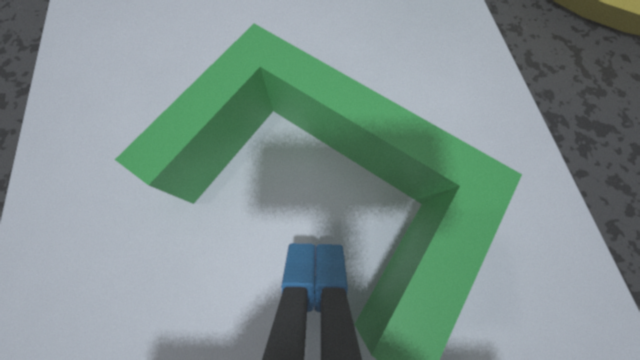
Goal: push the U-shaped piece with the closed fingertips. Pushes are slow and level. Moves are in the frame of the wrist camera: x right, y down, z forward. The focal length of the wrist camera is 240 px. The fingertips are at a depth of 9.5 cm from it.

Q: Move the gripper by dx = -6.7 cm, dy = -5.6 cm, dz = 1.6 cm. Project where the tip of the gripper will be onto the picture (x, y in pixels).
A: (170, 123)

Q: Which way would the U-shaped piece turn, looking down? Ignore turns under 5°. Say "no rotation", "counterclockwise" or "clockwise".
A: clockwise

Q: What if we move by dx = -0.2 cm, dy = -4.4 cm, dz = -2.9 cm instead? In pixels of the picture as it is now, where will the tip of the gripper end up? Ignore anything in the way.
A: (304, 130)
